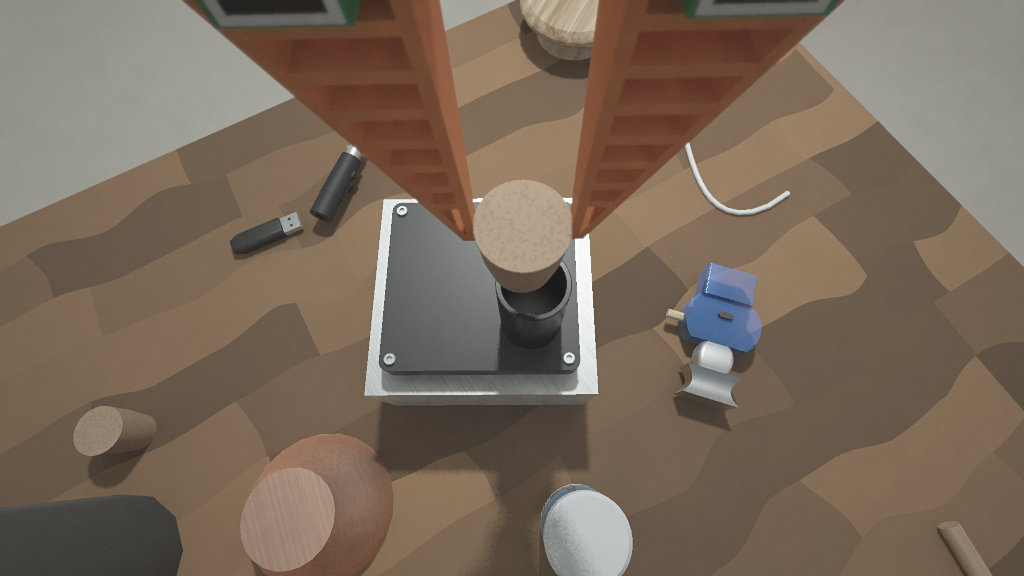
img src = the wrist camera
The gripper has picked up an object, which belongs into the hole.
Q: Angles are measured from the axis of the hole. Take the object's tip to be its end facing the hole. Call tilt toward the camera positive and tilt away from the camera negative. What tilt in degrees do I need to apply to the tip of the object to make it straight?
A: +3°

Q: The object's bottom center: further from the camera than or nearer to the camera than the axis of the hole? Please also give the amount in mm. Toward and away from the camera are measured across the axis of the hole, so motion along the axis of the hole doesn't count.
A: nearer, 2.6 mm

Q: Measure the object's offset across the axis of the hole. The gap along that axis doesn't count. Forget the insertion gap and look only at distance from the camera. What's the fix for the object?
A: Move it away from the camera.

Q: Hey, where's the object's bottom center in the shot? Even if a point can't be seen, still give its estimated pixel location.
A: (521, 261)

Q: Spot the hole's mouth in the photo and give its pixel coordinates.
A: (533, 283)

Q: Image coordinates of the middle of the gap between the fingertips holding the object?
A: (523, 232)

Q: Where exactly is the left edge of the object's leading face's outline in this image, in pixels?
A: (489, 259)

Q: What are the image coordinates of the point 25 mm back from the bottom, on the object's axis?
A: (522, 231)

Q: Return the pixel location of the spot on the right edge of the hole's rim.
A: (567, 284)

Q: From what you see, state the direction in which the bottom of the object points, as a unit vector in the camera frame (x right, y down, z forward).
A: [0.00, 0.29, 0.96]

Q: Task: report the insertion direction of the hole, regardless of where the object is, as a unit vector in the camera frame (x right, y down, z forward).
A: [0.01, 0.33, 0.94]

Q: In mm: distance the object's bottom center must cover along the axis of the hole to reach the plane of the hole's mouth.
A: 28.9 mm

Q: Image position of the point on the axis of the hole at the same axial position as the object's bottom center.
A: (535, 254)

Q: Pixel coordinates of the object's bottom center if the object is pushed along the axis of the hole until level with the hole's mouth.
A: (521, 289)

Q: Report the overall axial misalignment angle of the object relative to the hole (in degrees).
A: 3 degrees
